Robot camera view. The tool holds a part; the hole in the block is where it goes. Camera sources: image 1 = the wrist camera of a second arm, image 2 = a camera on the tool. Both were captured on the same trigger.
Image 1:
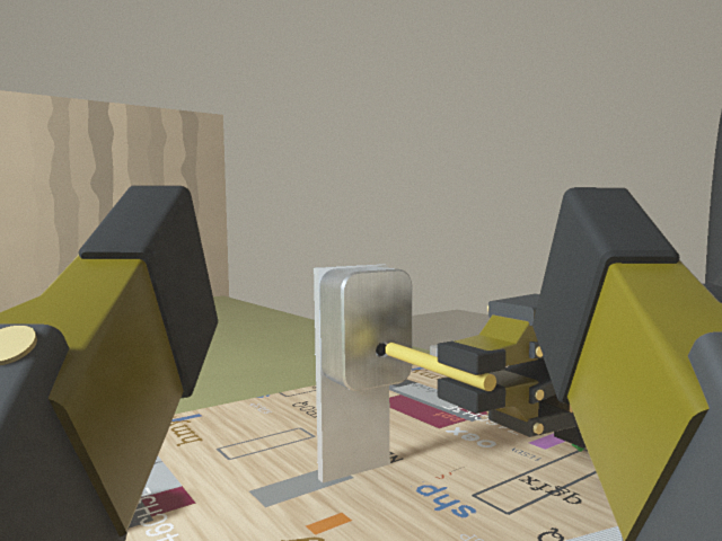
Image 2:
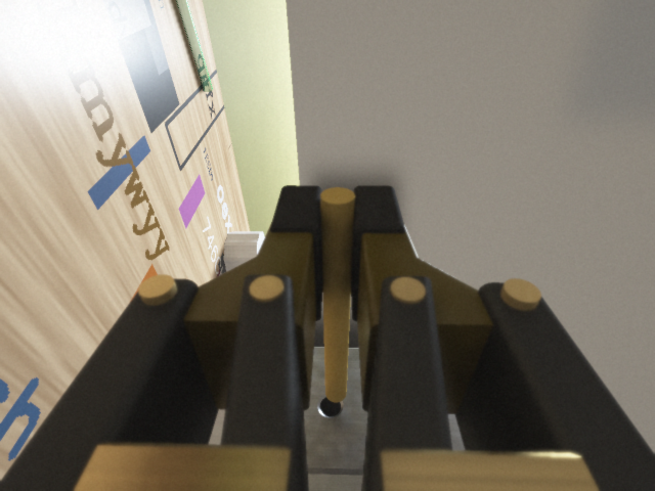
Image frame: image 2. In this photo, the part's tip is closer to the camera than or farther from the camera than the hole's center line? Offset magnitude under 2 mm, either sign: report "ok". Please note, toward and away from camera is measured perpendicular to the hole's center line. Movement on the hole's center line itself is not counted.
ok
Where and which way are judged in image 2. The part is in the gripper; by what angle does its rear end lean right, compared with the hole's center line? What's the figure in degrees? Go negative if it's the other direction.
0
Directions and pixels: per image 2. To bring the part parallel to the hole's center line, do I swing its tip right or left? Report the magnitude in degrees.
0 degrees
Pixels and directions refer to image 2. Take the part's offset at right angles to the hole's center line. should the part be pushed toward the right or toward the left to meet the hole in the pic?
toward the left
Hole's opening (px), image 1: (382, 349)
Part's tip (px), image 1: (391, 349)
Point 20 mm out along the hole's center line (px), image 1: (404, 357)
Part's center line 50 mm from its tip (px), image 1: (453, 370)
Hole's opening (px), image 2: (330, 404)
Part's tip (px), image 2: (336, 392)
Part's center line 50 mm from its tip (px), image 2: (337, 277)
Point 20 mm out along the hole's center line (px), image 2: (330, 370)
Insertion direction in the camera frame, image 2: [0.01, 0.81, 0.59]
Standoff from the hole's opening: 0.0081 m
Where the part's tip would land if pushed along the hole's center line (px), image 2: (335, 405)
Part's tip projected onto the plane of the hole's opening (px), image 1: (382, 346)
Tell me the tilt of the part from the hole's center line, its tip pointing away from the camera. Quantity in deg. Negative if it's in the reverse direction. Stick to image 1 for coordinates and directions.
0
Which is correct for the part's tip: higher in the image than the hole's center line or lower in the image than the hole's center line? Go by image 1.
Higher
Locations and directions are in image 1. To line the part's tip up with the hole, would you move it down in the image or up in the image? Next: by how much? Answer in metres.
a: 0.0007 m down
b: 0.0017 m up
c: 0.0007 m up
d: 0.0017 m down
d
